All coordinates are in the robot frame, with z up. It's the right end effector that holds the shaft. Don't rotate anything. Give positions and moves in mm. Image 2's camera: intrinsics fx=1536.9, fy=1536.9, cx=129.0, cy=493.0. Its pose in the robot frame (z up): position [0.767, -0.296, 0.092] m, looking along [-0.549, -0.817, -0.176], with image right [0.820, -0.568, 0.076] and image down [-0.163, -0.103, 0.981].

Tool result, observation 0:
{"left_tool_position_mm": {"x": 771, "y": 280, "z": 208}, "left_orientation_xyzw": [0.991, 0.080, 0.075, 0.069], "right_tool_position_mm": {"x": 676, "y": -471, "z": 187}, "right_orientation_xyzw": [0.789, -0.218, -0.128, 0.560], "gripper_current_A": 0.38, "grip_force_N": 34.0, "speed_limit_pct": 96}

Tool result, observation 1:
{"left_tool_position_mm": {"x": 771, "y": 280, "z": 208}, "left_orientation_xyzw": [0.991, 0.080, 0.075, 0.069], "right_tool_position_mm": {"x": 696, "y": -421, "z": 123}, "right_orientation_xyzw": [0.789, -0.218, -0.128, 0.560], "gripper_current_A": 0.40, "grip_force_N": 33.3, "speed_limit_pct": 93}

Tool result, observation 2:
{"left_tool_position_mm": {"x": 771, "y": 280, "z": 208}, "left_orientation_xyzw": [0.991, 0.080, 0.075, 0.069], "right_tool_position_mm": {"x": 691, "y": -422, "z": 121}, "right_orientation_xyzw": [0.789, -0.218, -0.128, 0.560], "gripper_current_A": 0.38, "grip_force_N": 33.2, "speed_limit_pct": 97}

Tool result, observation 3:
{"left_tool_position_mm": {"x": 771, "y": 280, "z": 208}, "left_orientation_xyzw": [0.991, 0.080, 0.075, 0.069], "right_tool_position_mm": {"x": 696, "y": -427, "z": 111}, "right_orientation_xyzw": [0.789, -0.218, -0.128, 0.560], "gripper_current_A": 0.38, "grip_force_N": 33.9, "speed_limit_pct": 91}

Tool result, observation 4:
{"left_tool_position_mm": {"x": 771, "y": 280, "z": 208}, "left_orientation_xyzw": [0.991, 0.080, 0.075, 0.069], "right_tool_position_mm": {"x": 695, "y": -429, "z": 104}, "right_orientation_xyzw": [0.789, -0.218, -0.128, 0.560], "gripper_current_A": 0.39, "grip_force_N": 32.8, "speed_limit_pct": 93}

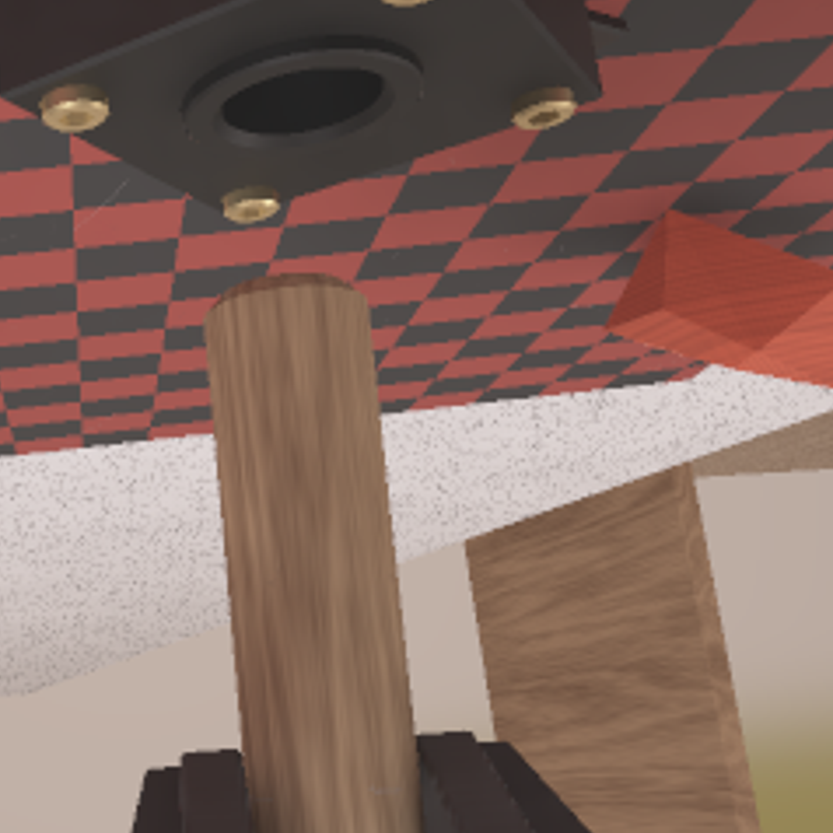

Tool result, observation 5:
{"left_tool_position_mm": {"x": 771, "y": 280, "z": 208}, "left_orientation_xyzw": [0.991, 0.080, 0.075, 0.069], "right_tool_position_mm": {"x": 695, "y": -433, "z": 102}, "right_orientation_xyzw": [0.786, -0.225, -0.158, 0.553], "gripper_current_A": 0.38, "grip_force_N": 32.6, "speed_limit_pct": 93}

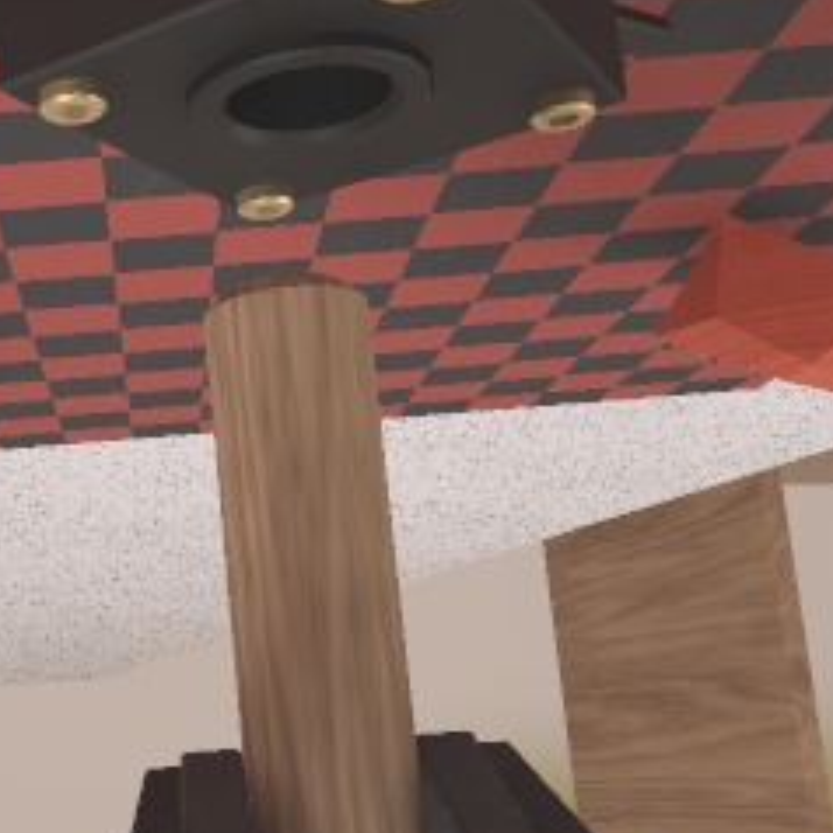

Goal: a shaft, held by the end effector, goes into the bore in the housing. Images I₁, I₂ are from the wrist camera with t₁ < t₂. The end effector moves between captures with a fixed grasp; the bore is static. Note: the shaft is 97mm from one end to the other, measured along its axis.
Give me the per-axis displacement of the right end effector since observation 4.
{"x": 0, "y": -4, "z": -2}
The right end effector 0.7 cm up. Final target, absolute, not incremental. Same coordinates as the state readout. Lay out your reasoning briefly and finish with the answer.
Now at {"x": 695, "y": -433, "z": 102}
Move by {"x": 0, "y": 0, "z": 7}
x: 695 + 0 = 695
y: -433 + 0 = -433
z: 102 + 7 = 109
Answer: {"x": 695, "y": -433, "z": 109}
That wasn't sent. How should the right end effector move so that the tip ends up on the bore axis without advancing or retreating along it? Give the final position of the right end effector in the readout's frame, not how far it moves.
{"x": 699, "y": -435, "z": 102}
